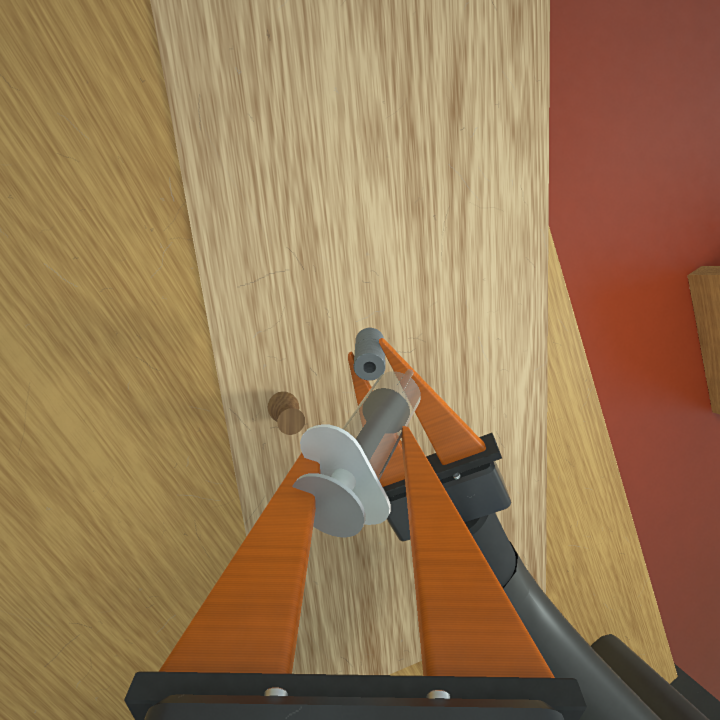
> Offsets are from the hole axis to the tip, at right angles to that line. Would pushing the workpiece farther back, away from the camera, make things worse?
No
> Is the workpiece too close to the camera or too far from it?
Too close
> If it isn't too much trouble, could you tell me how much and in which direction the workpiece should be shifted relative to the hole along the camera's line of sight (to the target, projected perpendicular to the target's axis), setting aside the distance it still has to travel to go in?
7.9 mm away from the camera
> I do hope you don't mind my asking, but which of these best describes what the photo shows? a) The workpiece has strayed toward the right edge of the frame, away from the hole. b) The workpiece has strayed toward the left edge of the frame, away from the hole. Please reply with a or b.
a
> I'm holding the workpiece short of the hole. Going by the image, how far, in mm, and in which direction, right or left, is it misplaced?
22.6 mm, right
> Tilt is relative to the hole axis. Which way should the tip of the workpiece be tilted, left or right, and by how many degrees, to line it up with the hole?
Left, 22 degrees
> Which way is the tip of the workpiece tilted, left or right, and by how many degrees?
Right, 22 degrees
